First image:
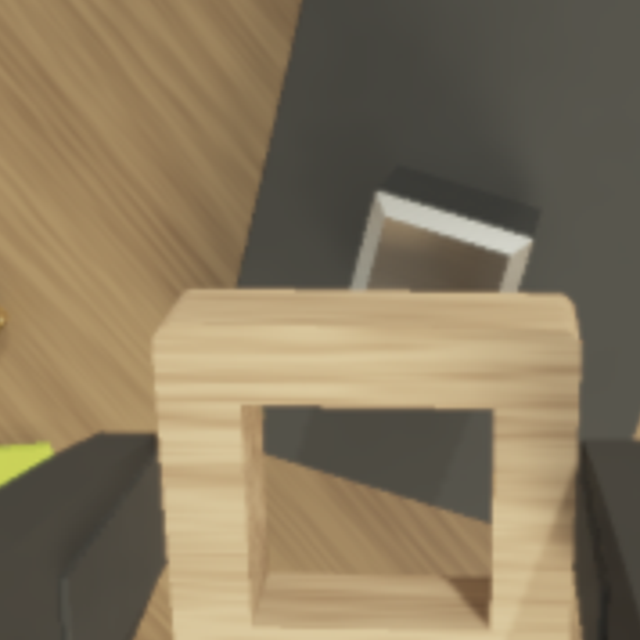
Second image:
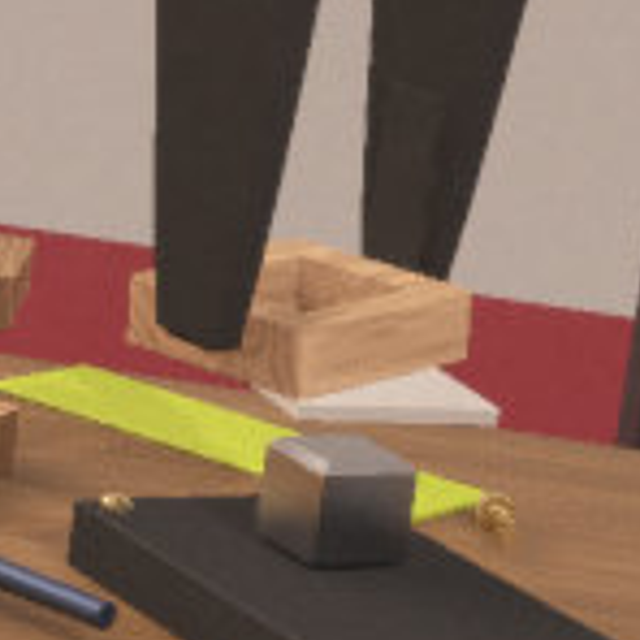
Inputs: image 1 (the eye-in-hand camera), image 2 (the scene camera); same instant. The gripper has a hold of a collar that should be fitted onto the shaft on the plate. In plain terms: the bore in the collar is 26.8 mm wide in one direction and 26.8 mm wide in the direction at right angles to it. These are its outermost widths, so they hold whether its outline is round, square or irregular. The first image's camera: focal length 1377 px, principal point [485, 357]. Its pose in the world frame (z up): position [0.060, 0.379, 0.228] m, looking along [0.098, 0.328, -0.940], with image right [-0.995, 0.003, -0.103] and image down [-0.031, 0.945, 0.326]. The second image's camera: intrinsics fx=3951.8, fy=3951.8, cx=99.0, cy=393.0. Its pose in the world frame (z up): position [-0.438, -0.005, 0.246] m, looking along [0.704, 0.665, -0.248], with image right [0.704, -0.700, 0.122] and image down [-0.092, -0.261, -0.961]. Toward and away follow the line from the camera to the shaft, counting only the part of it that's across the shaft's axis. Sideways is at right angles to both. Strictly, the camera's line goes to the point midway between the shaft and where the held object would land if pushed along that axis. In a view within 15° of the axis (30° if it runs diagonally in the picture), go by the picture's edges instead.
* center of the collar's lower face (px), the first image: [378, 472]
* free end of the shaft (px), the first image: [430, 295]
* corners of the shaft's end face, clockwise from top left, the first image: [385, 215], [511, 254], [475, 372], [353, 335]
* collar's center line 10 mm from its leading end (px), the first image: [371, 511]
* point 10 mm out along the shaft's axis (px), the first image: [418, 320]
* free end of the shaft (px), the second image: [343, 447]
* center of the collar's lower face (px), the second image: [297, 349]
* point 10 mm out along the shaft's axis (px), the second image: [351, 393]
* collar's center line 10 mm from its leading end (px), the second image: [300, 296]
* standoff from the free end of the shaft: 12.8 mm
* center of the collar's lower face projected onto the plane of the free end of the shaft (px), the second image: [287, 418]
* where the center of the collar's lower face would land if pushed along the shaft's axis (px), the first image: [396, 431]

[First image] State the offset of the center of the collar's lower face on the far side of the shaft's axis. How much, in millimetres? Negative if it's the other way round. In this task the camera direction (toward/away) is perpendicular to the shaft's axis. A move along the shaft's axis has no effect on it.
18.1

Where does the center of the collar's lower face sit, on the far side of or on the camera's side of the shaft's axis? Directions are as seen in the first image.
far side

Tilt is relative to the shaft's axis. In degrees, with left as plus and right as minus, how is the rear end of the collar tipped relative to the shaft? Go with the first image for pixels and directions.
-5°

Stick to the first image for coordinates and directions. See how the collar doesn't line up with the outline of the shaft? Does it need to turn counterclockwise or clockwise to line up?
clockwise

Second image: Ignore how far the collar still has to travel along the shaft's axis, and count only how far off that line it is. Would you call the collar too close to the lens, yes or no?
No
